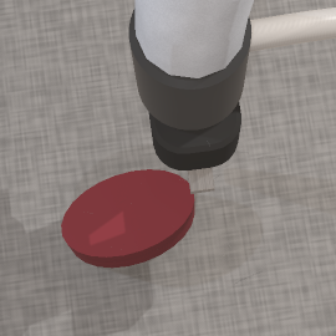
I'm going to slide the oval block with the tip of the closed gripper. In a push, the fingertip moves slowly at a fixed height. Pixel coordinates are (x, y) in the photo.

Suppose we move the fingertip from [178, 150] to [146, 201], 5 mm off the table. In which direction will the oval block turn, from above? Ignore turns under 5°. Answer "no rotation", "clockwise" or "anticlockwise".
no rotation
